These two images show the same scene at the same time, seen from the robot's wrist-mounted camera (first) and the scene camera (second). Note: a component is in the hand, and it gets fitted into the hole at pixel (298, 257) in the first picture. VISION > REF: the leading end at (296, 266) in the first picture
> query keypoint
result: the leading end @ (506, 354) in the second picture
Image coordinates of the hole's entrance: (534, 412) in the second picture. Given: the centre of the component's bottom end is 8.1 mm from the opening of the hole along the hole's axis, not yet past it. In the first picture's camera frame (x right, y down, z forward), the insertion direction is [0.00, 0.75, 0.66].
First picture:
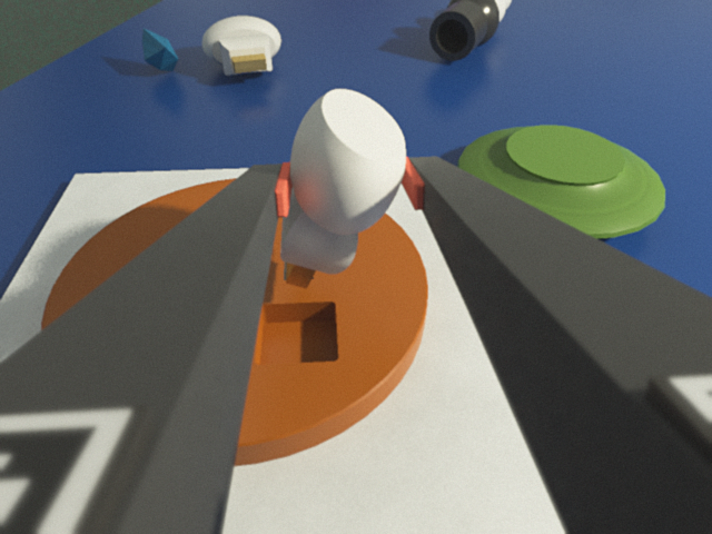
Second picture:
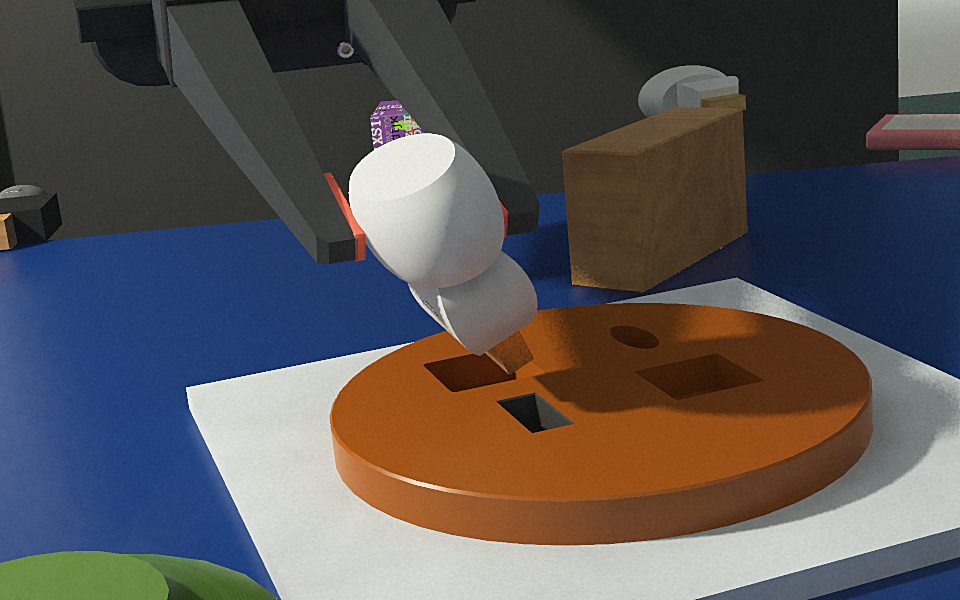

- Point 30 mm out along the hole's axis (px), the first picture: (292, 173)
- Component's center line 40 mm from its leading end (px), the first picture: (353, 145)
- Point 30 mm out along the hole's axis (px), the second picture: (521, 265)
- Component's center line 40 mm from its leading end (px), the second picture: (416, 192)
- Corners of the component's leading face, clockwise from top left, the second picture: (481, 349), (504, 334), (533, 359), (509, 375)
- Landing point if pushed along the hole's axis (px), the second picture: (510, 391)
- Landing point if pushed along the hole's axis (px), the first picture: (298, 287)

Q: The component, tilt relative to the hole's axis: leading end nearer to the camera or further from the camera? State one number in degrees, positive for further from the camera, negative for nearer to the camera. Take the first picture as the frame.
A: 0

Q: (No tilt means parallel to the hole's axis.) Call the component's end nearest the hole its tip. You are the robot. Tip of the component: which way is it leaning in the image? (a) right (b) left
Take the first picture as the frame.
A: b

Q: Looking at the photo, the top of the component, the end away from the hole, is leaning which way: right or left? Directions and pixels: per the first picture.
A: right

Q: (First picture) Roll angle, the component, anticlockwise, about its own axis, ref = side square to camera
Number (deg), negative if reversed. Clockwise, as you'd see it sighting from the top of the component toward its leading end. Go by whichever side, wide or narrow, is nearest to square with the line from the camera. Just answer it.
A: 15

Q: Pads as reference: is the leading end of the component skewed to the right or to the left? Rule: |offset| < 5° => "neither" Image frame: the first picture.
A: Left

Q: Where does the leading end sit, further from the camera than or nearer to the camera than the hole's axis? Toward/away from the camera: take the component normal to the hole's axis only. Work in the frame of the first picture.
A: Nearer

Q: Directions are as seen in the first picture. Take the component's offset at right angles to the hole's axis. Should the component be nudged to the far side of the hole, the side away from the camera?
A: Yes
